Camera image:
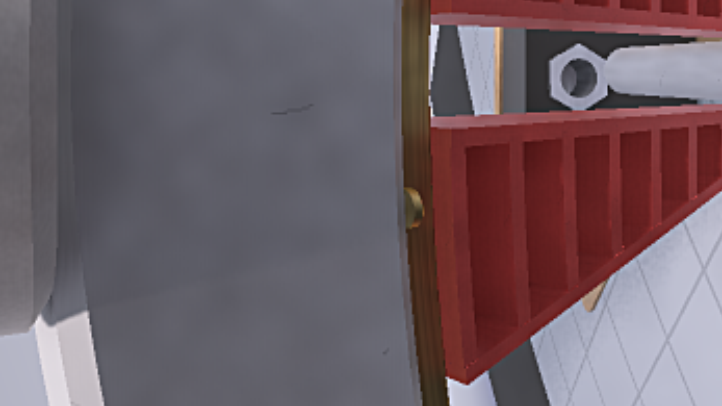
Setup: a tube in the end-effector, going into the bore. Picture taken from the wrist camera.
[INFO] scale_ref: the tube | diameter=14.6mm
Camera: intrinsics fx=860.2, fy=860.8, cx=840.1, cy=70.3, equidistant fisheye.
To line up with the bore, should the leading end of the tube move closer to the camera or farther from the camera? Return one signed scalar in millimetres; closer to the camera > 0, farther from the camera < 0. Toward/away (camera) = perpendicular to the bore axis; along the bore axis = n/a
-3.9

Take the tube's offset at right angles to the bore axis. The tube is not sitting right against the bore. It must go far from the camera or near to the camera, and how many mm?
Far from the camera, by 3.9 mm.

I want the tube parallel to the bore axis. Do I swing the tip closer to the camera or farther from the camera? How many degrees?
1° closer

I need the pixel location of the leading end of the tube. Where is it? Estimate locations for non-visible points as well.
[625, 70]

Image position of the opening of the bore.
[579, 78]

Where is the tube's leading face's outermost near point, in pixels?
[604, 71]

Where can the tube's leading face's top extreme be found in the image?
[624, 47]

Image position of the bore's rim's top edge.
[578, 58]

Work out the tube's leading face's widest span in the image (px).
46

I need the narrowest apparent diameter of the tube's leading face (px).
42

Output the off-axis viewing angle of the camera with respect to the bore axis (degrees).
19

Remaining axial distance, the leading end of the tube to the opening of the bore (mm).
58.0 mm

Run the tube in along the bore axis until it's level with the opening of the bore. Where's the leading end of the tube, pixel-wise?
[569, 73]

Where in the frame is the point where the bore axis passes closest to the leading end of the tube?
[637, 76]
